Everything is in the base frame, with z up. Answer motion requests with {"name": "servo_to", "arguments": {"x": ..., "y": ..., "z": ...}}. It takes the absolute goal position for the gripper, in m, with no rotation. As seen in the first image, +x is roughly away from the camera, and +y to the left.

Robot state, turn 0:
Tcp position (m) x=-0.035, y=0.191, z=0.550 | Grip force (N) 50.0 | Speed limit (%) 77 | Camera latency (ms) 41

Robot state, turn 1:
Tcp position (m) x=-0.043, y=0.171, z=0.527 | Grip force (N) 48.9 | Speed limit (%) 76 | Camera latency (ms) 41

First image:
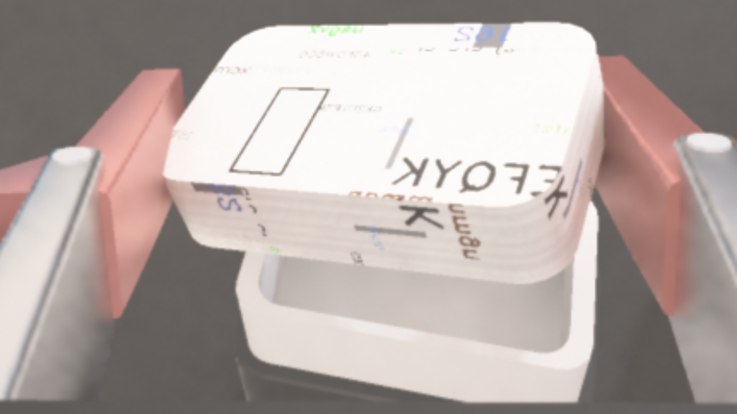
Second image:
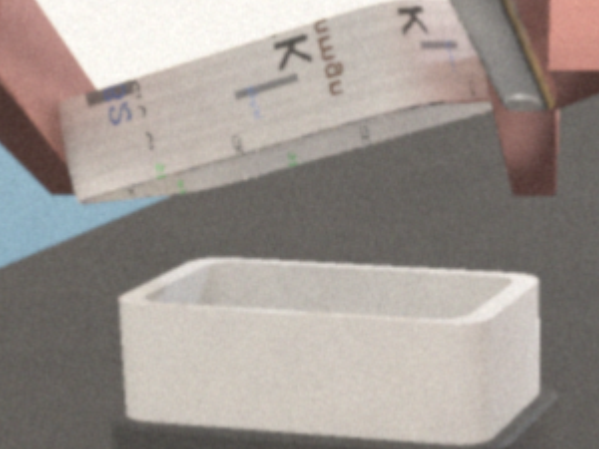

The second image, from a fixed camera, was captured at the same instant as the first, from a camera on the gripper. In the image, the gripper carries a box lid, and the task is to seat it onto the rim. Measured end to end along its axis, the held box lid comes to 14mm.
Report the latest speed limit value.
76%
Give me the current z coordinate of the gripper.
0.527 m
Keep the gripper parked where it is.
{"name": "servo_to", "arguments": {"x": -0.043, "y": 0.171, "z": 0.527}}
